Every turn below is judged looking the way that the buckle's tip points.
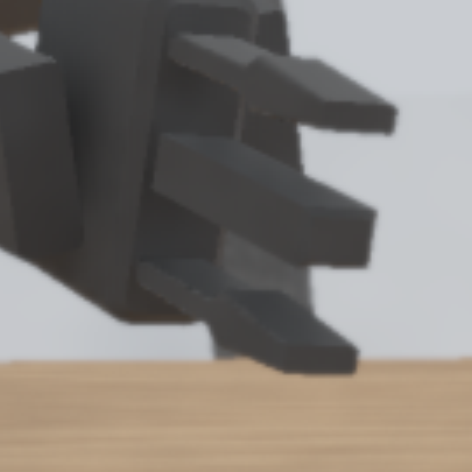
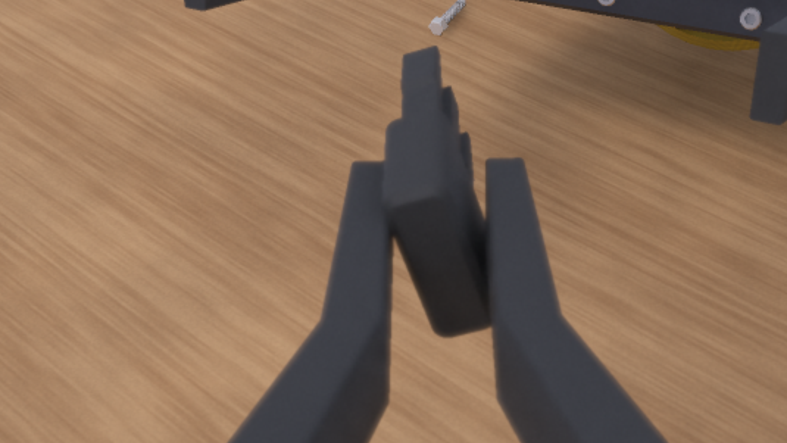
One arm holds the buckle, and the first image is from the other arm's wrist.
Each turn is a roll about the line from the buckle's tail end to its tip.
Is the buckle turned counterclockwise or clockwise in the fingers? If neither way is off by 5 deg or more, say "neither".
counterclockwise
